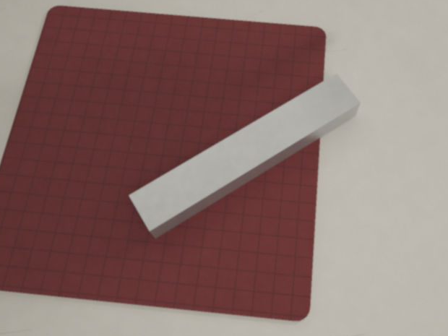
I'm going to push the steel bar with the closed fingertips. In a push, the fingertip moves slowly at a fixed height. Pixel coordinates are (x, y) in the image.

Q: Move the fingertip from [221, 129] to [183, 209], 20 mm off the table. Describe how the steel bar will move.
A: It slides, and turns counterclockwise by about 15° (seen from above).
